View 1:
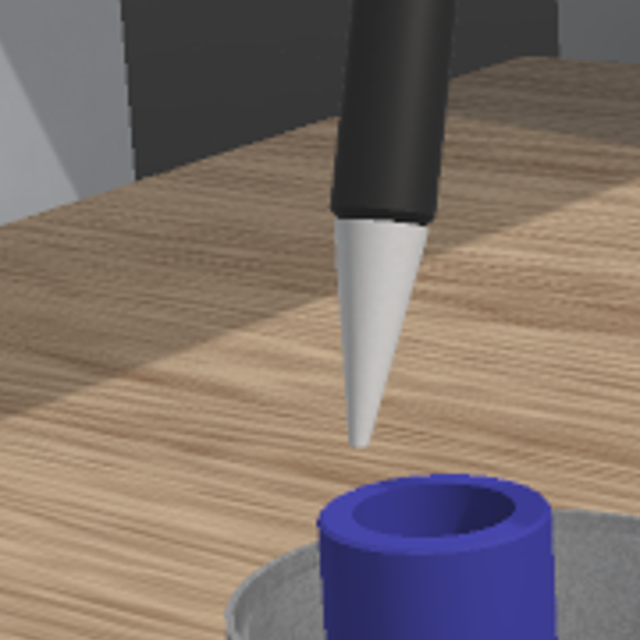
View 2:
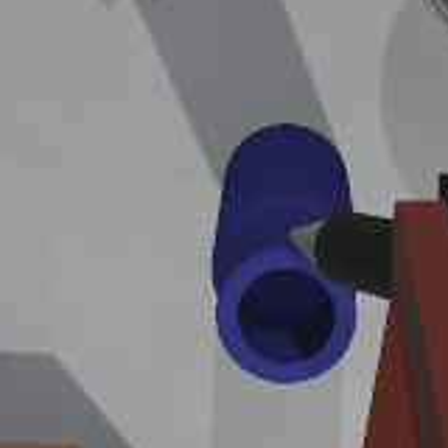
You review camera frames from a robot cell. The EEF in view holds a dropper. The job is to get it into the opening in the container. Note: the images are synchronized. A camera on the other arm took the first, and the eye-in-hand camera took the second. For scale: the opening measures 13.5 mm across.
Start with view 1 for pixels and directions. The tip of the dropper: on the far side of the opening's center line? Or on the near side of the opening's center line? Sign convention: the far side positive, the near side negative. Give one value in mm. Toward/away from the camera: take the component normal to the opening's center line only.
+10.5
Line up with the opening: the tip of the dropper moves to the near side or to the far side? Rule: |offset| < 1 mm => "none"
near side
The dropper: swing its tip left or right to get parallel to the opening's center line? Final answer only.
right
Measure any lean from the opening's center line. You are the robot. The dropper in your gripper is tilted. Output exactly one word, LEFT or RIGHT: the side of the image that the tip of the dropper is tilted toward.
LEFT
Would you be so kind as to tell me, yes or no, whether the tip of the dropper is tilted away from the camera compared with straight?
No
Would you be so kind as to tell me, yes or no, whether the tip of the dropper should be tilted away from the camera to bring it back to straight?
Yes
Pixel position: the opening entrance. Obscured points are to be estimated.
x=433, y=509
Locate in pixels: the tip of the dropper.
x=358, y=446
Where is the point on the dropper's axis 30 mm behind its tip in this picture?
x=393, y=105
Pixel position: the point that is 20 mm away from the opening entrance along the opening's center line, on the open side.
x=420, y=281
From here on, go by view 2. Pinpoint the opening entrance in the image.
x=286, y=316
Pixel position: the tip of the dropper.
x=295, y=235
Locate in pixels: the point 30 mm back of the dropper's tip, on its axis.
x=376, y=255
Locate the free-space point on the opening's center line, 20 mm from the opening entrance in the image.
x=286, y=364
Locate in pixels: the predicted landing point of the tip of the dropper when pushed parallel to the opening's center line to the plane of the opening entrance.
x=295, y=230
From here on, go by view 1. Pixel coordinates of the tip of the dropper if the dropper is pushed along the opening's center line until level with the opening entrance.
x=360, y=474
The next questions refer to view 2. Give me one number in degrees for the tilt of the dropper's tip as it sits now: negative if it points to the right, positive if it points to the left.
+18.5°
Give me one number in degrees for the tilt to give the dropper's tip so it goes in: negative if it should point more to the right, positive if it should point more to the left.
-18.5°
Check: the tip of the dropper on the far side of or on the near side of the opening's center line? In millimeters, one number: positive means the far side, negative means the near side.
-12.0
